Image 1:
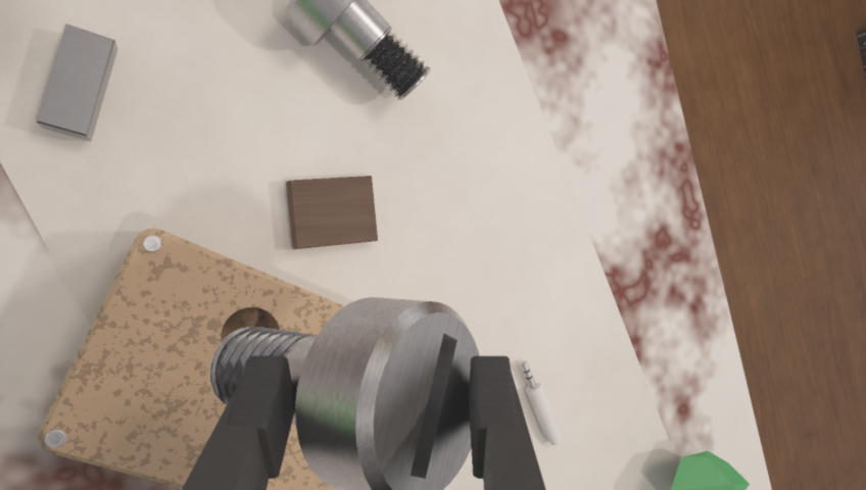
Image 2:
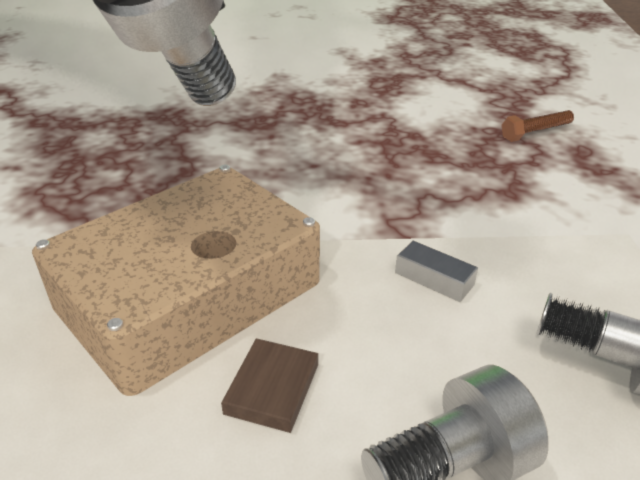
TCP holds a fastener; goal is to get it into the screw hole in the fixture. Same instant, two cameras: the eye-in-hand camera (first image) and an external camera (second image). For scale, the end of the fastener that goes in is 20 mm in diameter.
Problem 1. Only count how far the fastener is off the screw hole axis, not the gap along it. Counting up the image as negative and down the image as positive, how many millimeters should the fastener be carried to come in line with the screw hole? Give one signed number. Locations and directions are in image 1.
+2 mm
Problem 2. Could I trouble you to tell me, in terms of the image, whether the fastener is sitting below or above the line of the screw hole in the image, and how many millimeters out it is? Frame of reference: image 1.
Above, 2 mm
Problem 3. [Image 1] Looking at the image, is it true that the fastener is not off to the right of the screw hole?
Yes
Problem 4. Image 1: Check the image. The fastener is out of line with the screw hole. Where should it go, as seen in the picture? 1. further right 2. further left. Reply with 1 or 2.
1
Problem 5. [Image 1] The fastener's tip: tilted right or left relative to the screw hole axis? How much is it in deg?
left, 30°
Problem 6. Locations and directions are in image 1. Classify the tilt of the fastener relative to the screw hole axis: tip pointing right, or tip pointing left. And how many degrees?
left, 30°
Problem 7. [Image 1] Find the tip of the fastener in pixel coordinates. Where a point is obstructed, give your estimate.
[244, 366]
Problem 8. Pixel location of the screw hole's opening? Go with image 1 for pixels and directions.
[250, 335]
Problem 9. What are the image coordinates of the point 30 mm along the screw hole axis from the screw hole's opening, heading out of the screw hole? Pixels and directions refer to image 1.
[262, 348]
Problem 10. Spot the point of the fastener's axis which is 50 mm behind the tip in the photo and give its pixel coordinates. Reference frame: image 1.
[405, 398]
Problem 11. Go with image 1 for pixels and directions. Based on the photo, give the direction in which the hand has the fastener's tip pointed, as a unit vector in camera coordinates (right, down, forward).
[-0.81, 0.00, 0.59]
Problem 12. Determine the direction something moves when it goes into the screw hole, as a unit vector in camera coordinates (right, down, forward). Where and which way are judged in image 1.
[-0.40, 0.01, 0.92]
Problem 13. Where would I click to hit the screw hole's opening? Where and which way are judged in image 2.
[213, 244]
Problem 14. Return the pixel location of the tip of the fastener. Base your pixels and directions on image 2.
[212, 86]
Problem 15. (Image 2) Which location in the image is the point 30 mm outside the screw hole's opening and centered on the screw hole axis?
[206, 187]
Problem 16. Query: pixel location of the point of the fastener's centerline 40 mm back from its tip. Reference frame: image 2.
[168, 7]
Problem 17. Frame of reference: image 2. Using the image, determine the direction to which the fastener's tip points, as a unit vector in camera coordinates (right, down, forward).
[0.20, 0.41, 0.89]
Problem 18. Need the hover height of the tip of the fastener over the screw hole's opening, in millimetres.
71 mm
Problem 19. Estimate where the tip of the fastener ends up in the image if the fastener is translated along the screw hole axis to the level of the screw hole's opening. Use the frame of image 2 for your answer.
[229, 233]
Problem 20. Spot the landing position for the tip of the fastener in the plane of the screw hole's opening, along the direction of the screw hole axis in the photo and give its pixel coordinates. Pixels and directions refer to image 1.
[221, 330]
